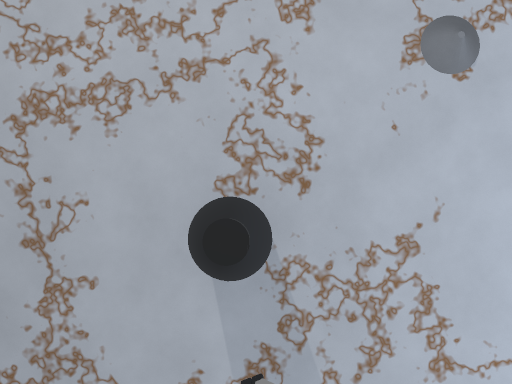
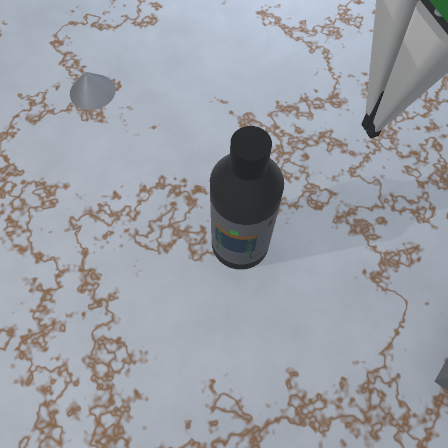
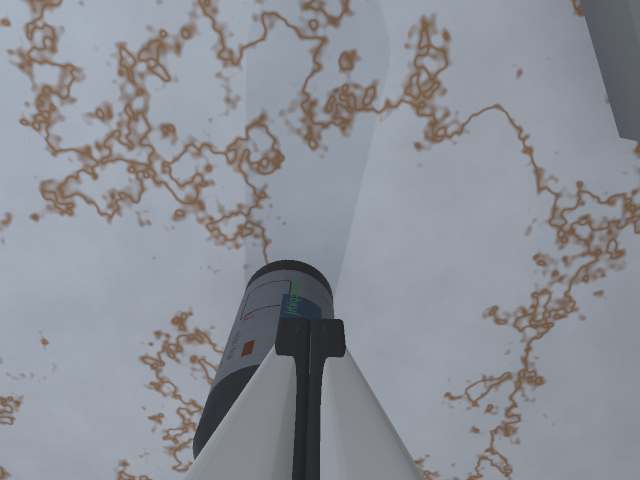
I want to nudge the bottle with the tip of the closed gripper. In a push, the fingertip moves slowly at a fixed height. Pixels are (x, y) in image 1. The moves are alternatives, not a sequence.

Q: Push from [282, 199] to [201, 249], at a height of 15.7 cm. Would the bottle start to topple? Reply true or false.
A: true

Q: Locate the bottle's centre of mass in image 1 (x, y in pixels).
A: [233, 236]

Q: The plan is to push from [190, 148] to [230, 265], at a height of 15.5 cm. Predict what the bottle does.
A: It starts to tip over.
